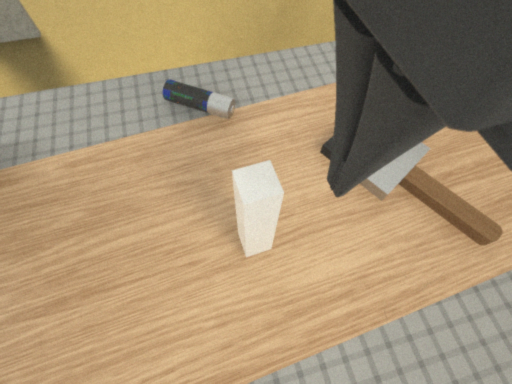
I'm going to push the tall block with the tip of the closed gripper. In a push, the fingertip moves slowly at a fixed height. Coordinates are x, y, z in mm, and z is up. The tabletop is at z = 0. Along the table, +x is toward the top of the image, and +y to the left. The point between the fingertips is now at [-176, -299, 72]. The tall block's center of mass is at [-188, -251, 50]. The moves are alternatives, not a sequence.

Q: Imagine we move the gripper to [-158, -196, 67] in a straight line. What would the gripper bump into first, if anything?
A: The tall block

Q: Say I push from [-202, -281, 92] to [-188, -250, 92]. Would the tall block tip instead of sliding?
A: Yes.
